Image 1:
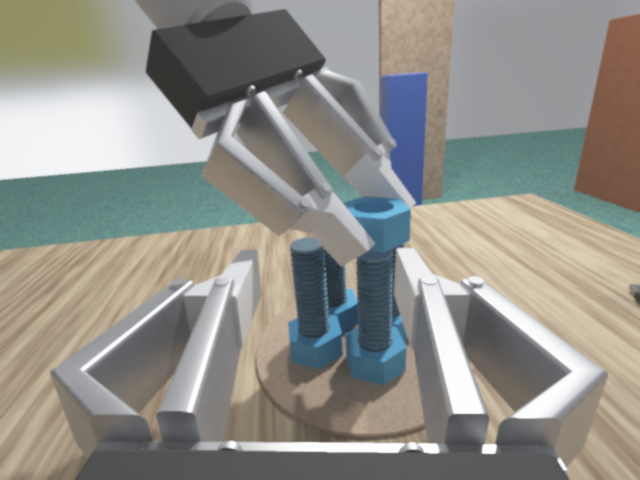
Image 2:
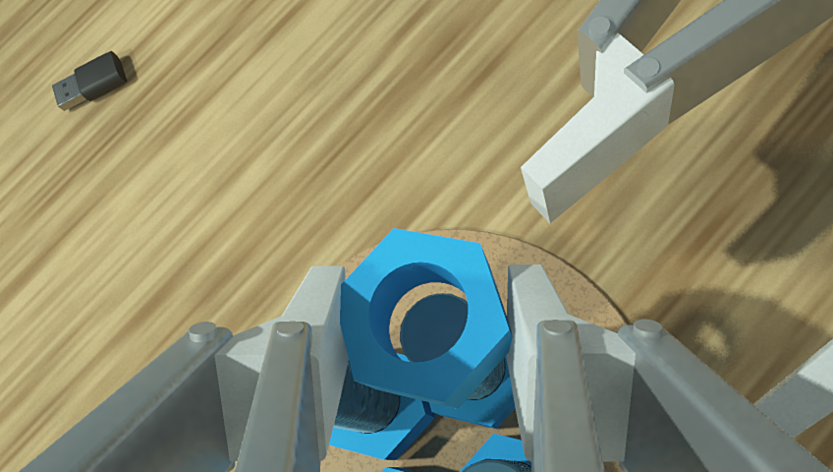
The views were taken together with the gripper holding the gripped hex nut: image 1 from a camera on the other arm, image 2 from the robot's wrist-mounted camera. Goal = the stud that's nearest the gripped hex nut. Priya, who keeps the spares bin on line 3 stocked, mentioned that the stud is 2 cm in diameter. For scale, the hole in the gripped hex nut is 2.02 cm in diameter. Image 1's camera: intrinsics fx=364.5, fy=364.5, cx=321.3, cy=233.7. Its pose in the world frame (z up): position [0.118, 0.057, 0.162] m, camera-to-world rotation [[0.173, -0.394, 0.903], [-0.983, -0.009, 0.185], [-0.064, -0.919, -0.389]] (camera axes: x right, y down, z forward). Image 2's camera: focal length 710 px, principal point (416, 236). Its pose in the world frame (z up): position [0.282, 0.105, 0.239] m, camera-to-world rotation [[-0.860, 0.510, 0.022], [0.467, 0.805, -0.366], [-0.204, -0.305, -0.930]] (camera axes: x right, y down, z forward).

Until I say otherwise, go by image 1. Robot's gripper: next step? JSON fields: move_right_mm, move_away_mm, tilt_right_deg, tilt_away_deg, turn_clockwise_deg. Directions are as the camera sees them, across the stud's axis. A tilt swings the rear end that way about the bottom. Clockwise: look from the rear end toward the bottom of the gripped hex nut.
{"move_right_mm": 0.1, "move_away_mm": 0.0, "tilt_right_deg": 0, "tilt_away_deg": 0, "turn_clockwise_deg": 0}
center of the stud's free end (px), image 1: (374, 251)
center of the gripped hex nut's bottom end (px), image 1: (373, 237)
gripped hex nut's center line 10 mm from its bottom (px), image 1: (373, 219)
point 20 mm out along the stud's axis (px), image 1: (373, 216)
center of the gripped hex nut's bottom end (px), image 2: (433, 326)
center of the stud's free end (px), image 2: (440, 333)
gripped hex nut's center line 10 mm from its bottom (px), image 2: (424, 318)
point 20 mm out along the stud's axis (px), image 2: (423, 315)
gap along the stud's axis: 8.0 mm
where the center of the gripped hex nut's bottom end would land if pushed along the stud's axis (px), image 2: (440, 333)
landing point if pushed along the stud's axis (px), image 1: (373, 251)
